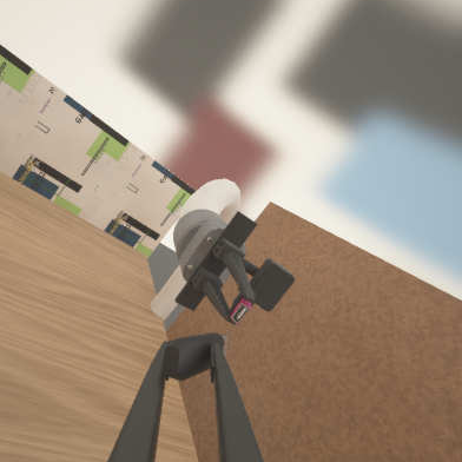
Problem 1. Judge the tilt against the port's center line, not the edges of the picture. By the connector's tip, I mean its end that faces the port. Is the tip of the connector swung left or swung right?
It's swung right.

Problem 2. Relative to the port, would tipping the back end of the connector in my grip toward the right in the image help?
Yes

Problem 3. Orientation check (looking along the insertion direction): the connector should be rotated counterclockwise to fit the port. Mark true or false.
False

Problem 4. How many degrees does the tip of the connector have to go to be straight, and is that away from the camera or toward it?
13°, toward the camera

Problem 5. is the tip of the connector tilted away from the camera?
yes

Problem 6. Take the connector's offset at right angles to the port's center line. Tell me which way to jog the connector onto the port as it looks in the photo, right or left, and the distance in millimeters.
Right, 4 millimeters

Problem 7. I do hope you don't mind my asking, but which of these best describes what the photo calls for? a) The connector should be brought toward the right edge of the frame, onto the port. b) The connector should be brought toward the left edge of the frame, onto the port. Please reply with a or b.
a

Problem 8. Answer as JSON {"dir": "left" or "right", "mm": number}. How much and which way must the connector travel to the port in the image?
{"dir": "right", "mm": 4}

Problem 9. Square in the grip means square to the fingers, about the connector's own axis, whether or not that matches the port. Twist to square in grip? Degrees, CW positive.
-7°

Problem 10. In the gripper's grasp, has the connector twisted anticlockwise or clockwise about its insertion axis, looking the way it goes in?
Clockwise

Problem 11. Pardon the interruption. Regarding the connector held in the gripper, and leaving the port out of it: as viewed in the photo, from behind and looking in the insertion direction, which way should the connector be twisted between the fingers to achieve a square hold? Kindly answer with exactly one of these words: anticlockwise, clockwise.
anticlockwise

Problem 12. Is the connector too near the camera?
No

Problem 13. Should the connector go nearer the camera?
Yes
